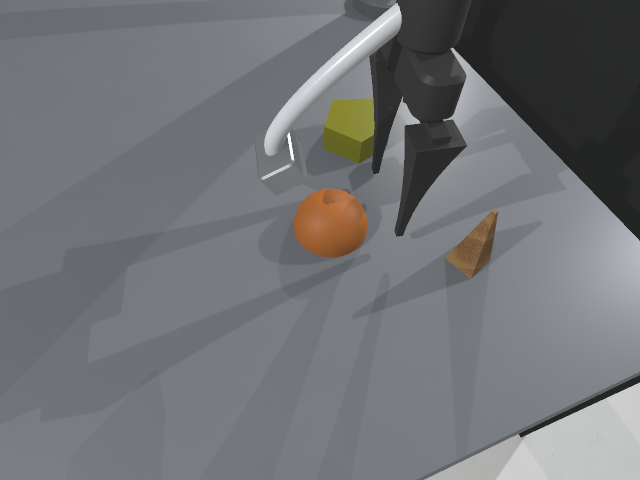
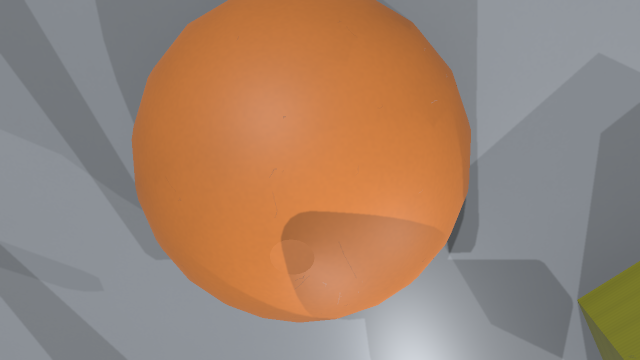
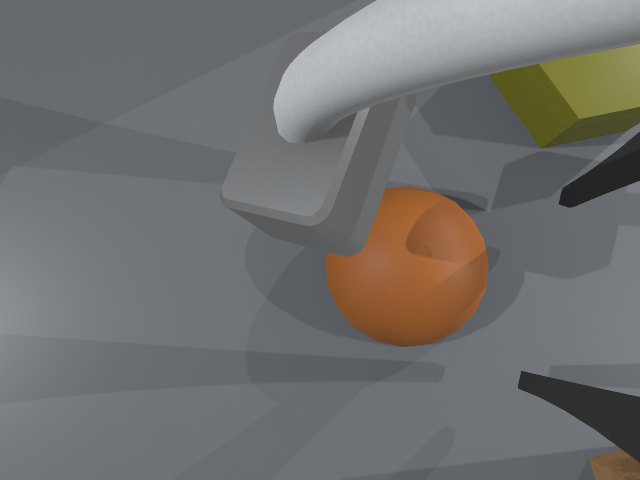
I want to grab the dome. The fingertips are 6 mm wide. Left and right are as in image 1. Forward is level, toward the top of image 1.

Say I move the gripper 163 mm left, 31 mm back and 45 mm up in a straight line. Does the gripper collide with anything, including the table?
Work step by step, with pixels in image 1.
Path of the gripper's tip: (386, 201) to (187, 192)
Height above the table: 17 mm to 62 mm
Nothing is in the way.
Answer: No
